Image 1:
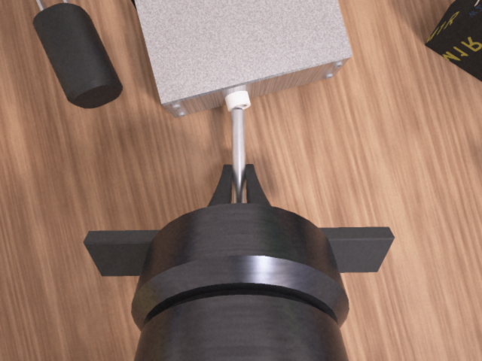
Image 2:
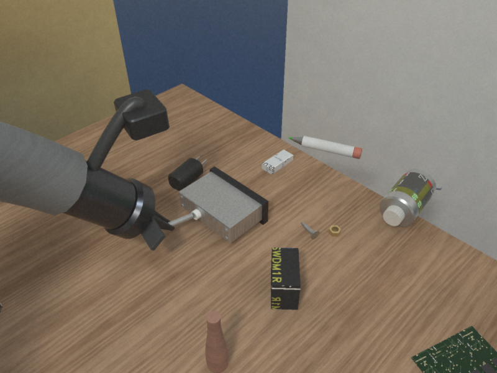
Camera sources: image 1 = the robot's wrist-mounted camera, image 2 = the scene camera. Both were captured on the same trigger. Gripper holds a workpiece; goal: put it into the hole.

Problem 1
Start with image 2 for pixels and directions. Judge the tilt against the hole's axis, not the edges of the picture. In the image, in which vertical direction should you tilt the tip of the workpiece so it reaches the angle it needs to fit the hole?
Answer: Up
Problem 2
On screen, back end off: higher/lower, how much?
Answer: Higher, 11°
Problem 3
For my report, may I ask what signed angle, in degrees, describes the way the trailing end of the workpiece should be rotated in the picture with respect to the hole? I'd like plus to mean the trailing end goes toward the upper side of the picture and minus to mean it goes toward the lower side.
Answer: -11°
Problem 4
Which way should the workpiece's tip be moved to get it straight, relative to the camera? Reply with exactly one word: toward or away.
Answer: away
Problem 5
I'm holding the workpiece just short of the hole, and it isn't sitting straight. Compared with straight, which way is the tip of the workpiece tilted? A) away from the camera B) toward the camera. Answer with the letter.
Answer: B
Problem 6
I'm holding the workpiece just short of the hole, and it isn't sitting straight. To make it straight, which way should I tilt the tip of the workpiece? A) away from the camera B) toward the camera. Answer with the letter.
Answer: A
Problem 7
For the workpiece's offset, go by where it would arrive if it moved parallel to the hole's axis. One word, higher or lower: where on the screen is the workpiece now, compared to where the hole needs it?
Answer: higher
